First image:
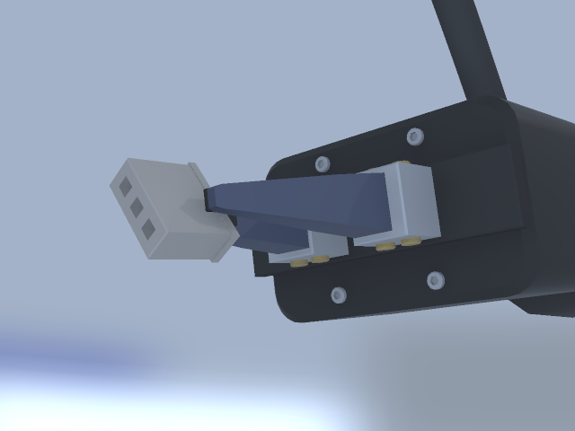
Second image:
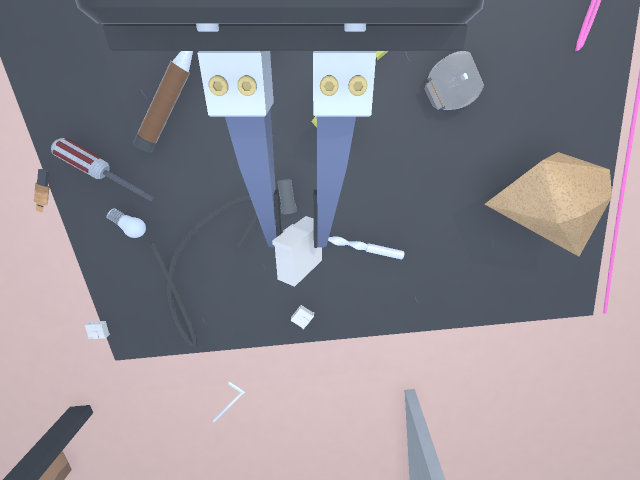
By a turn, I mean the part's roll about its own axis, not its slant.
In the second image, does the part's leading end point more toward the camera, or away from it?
Away

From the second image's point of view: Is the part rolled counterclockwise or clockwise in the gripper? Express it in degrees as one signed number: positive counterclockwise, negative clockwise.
-32

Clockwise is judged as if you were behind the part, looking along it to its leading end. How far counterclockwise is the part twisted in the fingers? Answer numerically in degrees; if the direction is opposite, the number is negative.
-32
